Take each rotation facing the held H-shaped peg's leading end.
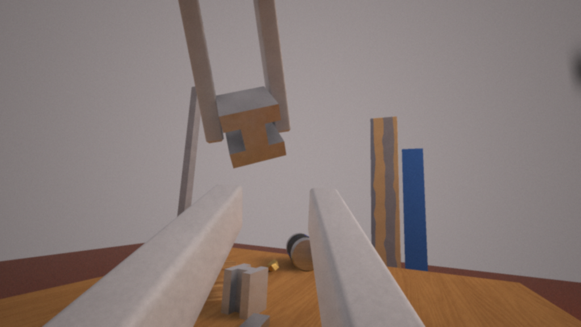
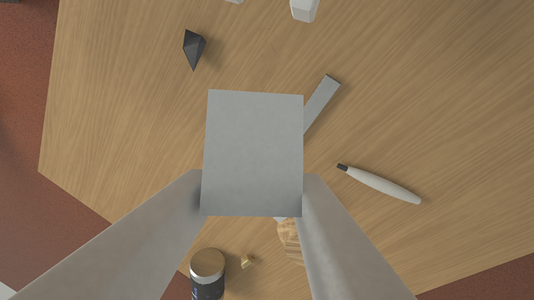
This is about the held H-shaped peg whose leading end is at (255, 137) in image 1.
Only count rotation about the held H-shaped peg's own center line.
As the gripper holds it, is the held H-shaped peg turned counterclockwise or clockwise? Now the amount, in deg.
Counterclockwise, 5 degrees

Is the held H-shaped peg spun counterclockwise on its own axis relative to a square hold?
Yes
